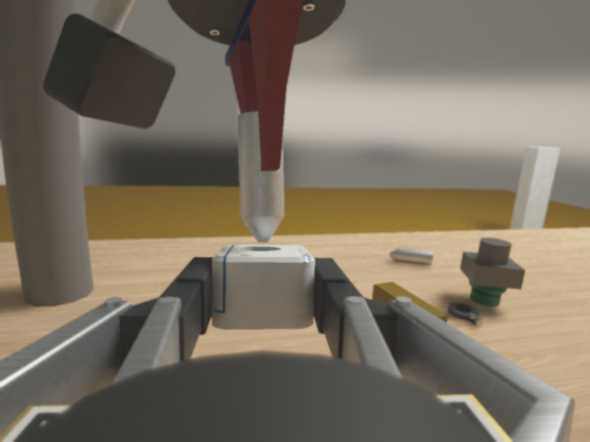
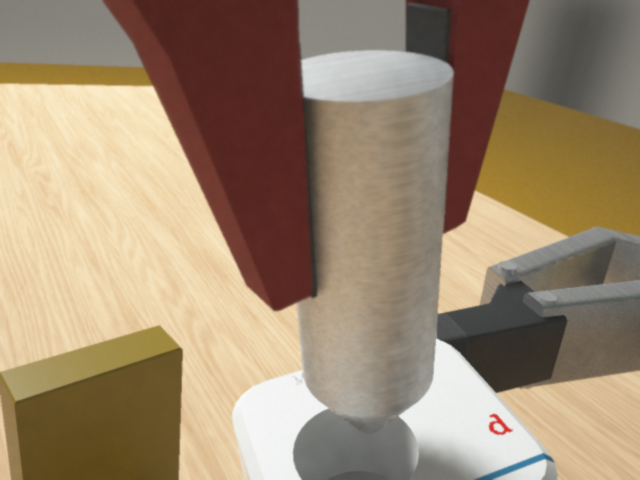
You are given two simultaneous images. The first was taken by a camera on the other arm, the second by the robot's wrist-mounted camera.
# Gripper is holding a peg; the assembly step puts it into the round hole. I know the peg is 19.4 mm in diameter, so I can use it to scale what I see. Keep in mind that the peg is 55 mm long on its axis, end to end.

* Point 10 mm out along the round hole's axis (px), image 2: (352, 402)

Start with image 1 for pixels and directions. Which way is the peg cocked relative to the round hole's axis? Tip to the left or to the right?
Right

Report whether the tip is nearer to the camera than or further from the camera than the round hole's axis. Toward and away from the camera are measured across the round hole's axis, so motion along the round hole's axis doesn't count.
Nearer
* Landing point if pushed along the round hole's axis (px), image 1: (262, 249)
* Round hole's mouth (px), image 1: (259, 248)
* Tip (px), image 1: (263, 242)

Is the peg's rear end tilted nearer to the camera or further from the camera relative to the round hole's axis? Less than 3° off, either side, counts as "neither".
neither
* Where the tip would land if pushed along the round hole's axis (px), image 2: (369, 435)
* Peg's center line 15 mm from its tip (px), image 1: (262, 208)
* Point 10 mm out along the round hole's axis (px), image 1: (259, 226)

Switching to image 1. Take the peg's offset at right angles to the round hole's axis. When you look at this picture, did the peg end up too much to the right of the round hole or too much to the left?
right

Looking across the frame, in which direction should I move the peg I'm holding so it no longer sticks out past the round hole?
To the left.
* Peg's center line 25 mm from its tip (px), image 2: (366, 294)
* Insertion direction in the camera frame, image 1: [-0.02, 1.00, 0.04]
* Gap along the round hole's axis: 0.33 cm
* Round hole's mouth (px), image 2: (355, 448)
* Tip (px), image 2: (368, 421)
